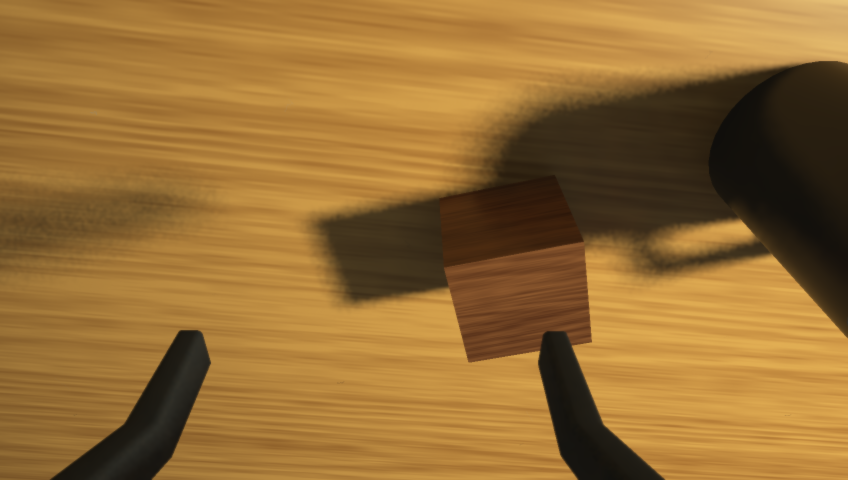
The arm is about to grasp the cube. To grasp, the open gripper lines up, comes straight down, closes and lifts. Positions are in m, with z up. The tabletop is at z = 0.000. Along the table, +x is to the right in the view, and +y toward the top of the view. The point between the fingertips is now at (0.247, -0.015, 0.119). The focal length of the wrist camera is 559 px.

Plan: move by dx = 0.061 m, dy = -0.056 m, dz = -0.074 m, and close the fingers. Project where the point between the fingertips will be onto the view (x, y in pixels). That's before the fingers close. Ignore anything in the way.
(530, 316)

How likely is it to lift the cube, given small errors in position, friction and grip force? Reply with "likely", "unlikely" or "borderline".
likely

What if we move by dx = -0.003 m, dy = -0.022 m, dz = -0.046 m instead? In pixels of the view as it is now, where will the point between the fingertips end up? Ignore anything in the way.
(375, 300)

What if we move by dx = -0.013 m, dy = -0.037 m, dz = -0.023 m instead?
(346, 377)
